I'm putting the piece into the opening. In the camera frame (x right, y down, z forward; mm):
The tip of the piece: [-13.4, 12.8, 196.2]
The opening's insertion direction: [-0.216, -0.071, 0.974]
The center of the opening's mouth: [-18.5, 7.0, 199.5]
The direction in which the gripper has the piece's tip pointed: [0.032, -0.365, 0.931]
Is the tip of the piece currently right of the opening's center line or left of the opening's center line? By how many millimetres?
Right, 4.2 mm

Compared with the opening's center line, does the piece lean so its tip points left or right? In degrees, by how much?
Right, 13.7°

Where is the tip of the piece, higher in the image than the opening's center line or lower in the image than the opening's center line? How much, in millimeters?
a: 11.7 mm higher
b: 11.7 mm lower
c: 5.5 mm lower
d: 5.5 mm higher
c

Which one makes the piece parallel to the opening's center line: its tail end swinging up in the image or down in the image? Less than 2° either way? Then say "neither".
Up
